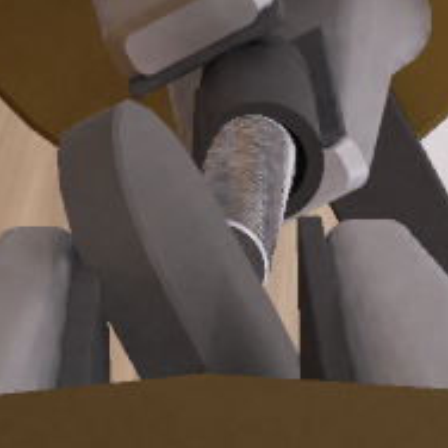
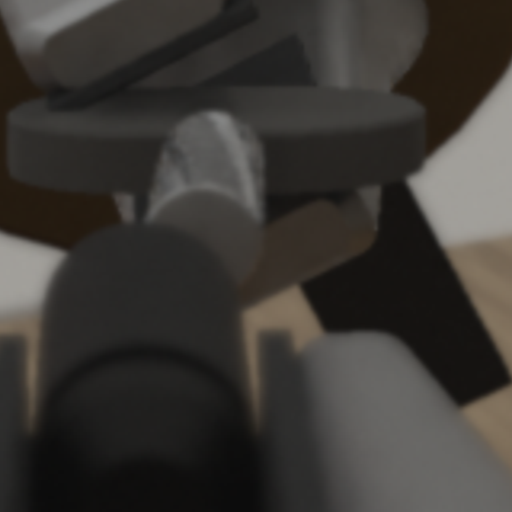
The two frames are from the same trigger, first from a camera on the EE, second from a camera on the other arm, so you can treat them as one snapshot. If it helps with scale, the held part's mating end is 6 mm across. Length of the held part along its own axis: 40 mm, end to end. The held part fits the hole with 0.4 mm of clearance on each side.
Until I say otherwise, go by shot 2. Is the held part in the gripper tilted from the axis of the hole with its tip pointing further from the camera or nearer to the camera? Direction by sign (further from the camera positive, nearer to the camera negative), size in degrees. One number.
-5

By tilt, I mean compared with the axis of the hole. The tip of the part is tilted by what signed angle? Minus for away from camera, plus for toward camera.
+5°

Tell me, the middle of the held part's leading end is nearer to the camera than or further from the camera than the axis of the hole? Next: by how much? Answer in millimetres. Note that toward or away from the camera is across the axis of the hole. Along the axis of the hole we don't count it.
Nearer, 0.8 mm

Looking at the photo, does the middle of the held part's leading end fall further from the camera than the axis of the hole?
No

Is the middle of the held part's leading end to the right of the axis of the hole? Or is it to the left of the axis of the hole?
Right

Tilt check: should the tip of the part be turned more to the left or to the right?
right
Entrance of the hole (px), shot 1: (260, 163)
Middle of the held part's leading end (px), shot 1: (253, 155)
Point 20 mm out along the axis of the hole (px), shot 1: (266, 256)
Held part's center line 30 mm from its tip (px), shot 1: (204, 312)
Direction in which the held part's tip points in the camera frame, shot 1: [0.17, -0.17, 0.97]
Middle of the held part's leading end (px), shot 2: (202, 243)
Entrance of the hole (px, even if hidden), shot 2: (141, 317)
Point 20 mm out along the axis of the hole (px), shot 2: (138, 197)
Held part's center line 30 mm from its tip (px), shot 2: (214, 140)
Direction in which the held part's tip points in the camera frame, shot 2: [-0.11, 0.11, -0.99]
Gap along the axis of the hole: 8.5 mm
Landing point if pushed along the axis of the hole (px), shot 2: (207, 297)
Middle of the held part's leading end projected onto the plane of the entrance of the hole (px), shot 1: (251, 121)
